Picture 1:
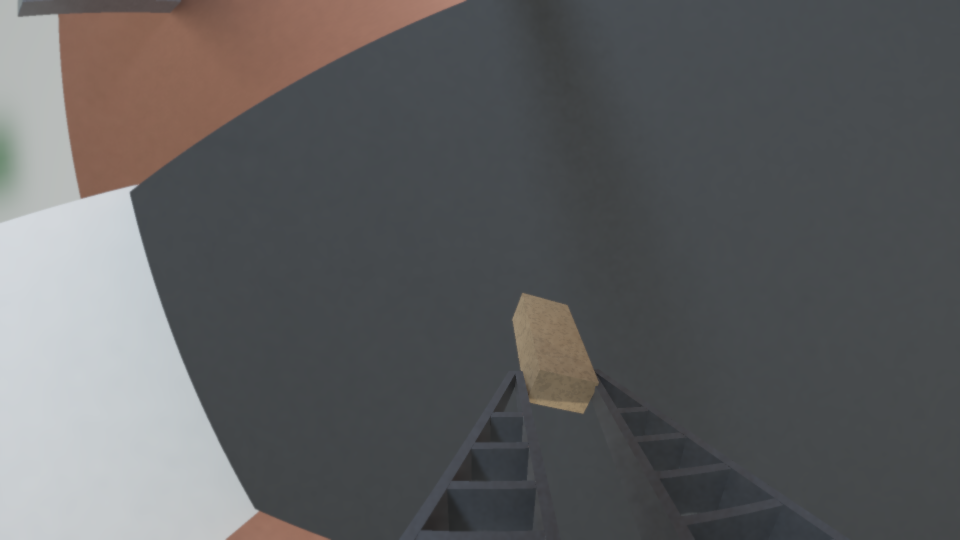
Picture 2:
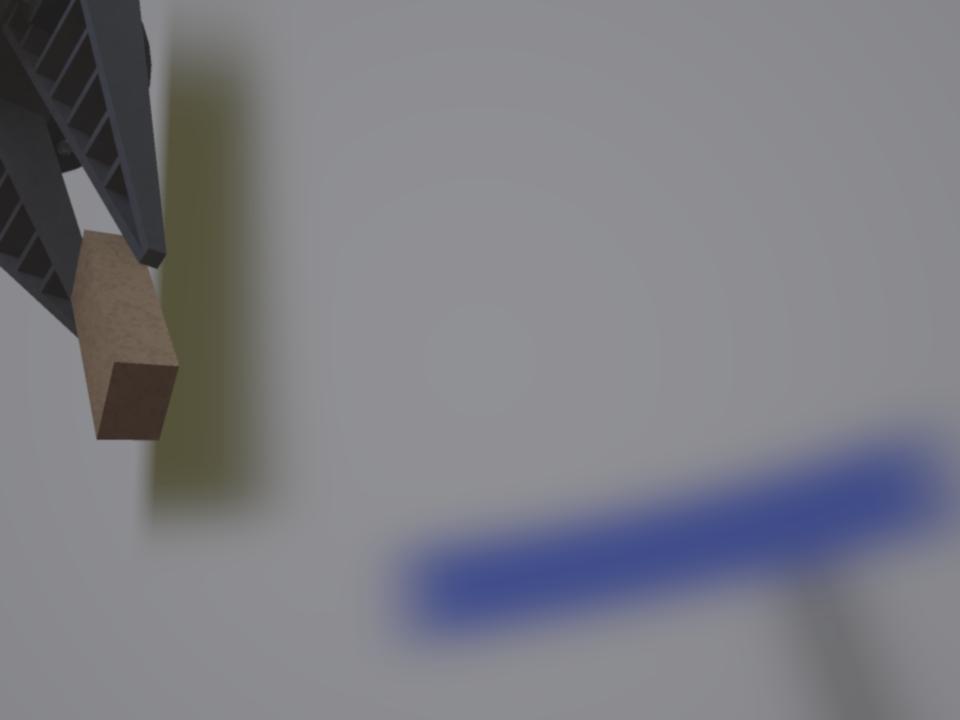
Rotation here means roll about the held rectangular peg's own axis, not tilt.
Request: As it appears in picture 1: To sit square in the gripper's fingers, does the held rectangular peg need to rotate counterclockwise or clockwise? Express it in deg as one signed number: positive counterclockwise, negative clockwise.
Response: +17
